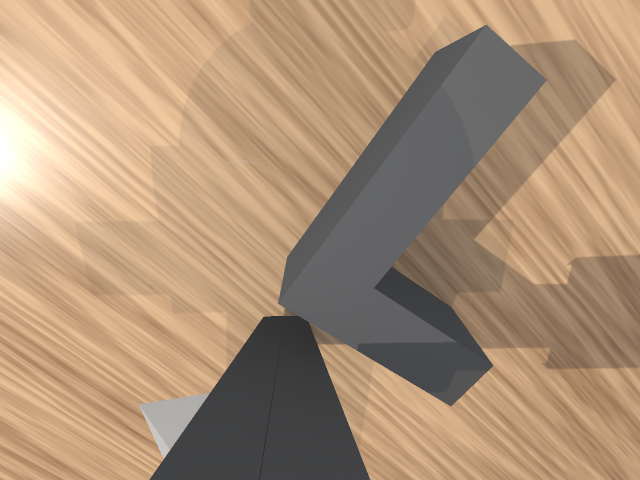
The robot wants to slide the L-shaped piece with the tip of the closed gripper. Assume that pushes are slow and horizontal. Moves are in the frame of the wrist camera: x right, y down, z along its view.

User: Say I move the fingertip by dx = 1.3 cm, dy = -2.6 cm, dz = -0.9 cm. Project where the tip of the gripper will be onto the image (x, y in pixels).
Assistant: (325, 258)

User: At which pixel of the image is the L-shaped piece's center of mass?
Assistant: (391, 240)

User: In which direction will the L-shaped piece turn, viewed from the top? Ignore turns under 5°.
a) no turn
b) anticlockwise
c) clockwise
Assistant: c

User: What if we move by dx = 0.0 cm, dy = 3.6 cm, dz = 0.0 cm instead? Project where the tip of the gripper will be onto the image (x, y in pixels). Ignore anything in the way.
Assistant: (286, 439)
